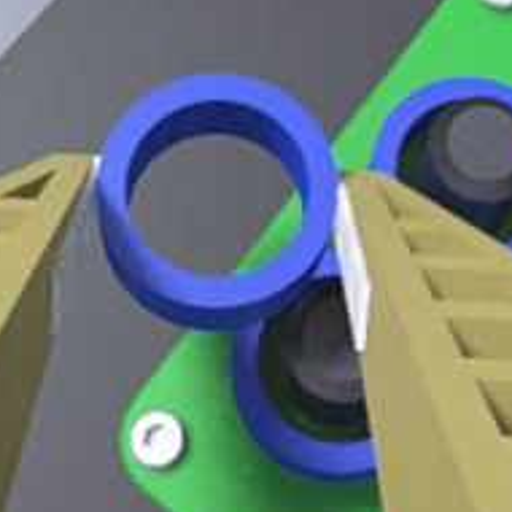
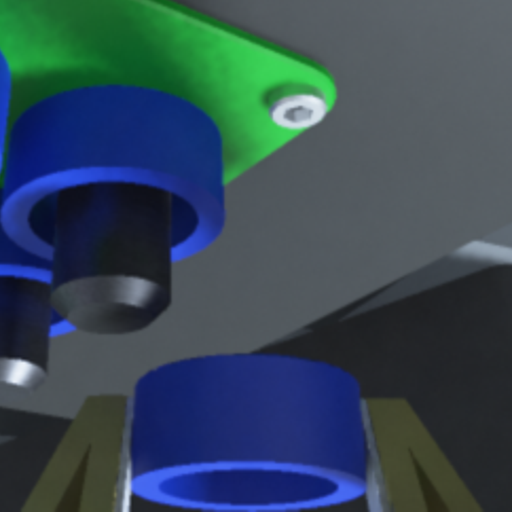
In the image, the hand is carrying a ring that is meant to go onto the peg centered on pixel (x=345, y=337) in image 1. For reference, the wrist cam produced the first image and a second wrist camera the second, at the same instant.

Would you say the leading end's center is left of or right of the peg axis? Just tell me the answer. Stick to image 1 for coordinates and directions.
Left
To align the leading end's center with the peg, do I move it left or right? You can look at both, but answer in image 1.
Right
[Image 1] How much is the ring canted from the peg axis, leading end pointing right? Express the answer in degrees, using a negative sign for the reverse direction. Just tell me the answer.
-2
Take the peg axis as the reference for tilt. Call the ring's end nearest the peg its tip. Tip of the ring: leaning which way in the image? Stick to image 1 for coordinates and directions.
Left
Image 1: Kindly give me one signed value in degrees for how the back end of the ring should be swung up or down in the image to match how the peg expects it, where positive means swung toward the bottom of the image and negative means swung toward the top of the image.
+2°
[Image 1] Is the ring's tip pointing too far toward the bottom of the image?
Yes
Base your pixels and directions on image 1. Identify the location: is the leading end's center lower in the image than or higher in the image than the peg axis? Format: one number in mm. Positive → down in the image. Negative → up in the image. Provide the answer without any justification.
-12.5
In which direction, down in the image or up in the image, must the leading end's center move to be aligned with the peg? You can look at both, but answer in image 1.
Down
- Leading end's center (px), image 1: (215, 216)
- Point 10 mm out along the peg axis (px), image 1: (350, 318)
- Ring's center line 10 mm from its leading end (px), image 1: (217, 187)
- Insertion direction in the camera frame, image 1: [-0.03, 0.46, 0.89]
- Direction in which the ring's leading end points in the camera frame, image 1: [-0.07, 0.49, 0.87]
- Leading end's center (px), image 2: (246, 387)
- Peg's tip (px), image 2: (110, 318)
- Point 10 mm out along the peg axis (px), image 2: (107, 414)
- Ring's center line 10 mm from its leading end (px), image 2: (248, 482)
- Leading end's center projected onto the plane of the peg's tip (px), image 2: (244, 354)
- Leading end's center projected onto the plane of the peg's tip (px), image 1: (216, 226)
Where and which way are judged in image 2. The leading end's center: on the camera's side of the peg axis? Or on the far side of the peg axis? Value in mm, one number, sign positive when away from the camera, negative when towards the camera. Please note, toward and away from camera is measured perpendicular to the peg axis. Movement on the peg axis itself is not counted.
11.9
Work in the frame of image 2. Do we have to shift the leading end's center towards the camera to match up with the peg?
Yes
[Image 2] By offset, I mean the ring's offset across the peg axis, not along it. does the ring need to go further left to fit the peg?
yes
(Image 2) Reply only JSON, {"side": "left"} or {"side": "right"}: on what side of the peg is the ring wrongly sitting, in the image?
{"side": "right"}
